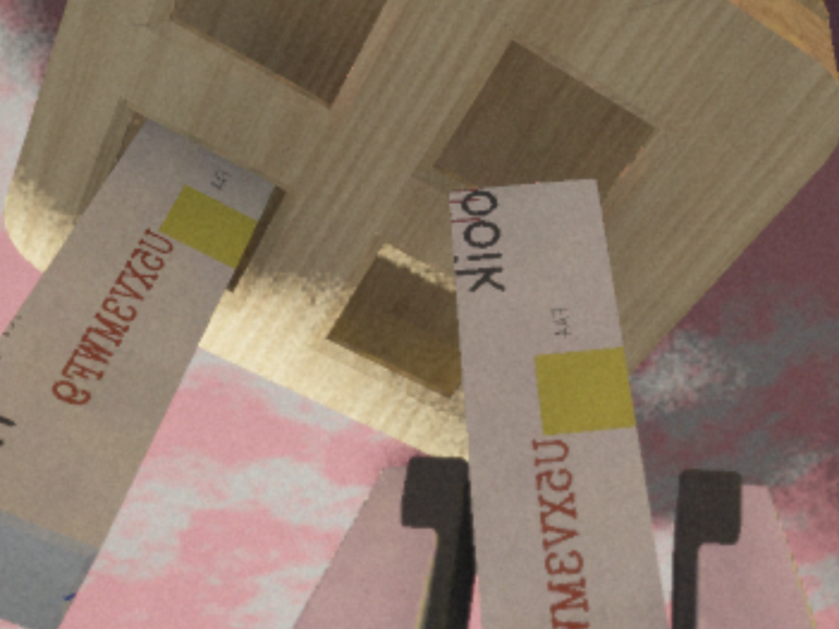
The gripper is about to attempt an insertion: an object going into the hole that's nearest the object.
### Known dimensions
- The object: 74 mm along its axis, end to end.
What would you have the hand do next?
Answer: Tilt the object's tail end 13 degrees to the left and 13 degrees nearer to the camera, pivoting on its tip. Twist it 32 degrees clockwise, as seen from its tail end. Shift the object 7.2 mm nearer to the camera. Then slide it straight in.
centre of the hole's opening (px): (542, 154)
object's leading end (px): (524, 228)
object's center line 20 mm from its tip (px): (541, 371)
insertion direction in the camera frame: [0.07, -0.70, 0.72]
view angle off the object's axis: 49 degrees
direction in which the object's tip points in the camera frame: [-0.11, -0.85, 0.51]
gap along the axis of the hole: 4.9 mm
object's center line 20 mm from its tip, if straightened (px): (504, 339)
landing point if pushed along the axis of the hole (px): (529, 205)
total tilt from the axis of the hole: 18 degrees
